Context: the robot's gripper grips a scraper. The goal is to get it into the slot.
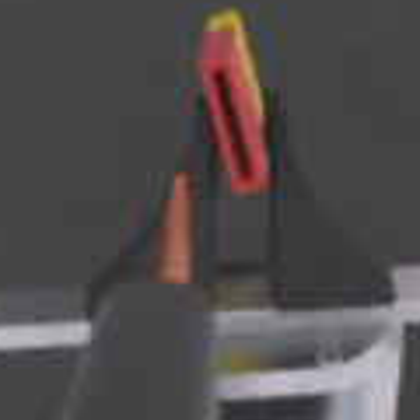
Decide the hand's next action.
Twist the scraper 14 degrees counterclockwise, as seen from its tail end. Shift the scraper 7.0 mm right and 8.3 mm toward the top of the picture. Then push it straight in.

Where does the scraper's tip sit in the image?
(185, 221)

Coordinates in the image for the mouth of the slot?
(233, 126)

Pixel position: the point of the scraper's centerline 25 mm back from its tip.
(176, 273)

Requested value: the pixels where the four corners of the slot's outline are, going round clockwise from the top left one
(210, 71), (224, 68), (254, 179), (241, 182)

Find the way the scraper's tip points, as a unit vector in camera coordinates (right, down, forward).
[-0.02, -0.31, 0.95]

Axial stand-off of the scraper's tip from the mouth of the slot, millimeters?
Hard to tell from nearly end-on: about 15 to 40 mm. A side view would settle it.

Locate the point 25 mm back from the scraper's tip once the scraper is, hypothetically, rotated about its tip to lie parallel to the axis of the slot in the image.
(176, 273)
